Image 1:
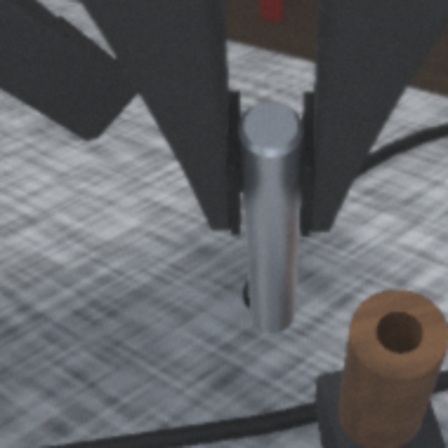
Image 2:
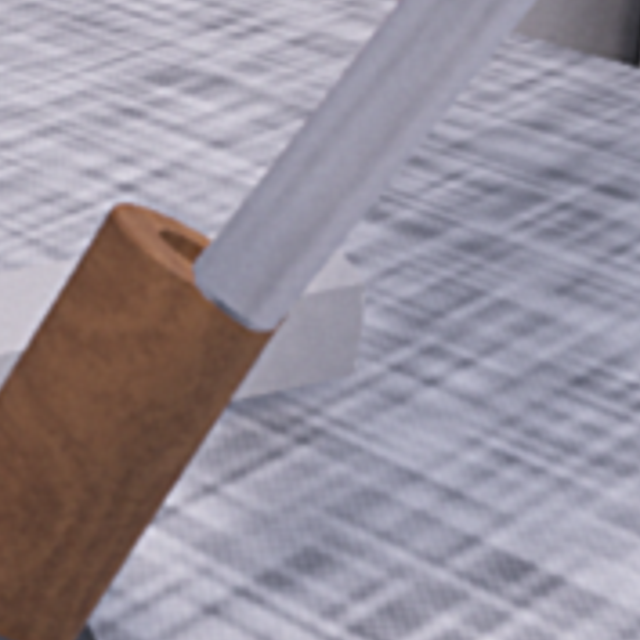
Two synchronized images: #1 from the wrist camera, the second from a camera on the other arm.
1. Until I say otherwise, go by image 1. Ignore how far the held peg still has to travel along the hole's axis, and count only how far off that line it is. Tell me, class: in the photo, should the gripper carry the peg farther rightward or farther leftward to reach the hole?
It should carry it farther rightward.
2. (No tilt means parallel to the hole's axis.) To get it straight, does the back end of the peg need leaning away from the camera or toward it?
Away from the camera
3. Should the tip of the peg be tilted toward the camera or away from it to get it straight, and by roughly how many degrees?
Toward the camera, 5.4°
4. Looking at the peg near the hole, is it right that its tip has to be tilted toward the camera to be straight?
Yes
